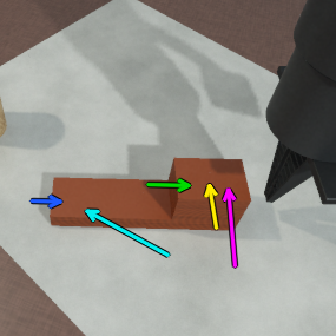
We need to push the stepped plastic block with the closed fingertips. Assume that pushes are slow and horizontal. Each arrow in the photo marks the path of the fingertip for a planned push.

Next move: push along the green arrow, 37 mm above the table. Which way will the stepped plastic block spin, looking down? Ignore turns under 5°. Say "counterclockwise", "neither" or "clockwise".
neither
